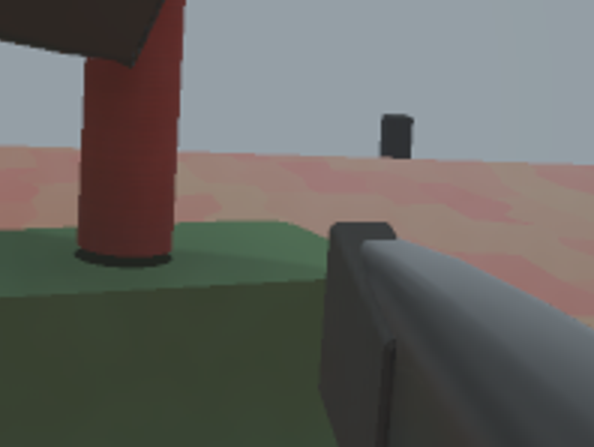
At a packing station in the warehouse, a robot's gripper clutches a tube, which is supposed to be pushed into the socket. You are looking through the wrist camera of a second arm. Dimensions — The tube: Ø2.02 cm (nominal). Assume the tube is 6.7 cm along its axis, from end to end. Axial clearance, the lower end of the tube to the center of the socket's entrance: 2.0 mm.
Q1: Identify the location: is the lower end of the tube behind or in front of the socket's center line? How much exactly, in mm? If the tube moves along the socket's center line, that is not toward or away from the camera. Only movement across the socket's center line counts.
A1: Unclear from this view: somewhere between 3.0 mm in front and 9.0 mm behind. A closer look or another angle would help.
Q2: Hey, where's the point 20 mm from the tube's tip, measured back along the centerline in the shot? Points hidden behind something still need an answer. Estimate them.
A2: [129, 151]
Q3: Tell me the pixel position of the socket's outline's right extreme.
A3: [172, 258]
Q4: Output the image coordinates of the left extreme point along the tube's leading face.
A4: [76, 242]
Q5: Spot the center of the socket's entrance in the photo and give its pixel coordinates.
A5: [123, 255]
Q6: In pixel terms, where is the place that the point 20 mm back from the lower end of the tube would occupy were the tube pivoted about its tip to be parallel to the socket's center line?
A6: [128, 151]
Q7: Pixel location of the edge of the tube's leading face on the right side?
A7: [172, 247]
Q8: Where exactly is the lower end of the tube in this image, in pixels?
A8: [124, 245]
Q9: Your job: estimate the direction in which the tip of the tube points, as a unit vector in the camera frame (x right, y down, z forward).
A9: [-0.04, 0.99, 0.11]
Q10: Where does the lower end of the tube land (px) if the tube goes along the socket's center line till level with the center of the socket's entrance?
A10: [124, 254]
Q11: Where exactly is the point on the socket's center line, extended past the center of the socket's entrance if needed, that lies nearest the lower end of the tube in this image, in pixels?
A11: [123, 246]
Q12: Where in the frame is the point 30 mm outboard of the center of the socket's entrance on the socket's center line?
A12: [129, 114]
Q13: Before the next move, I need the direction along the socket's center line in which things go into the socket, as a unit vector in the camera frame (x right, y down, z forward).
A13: [-0.04, 0.99, 0.12]
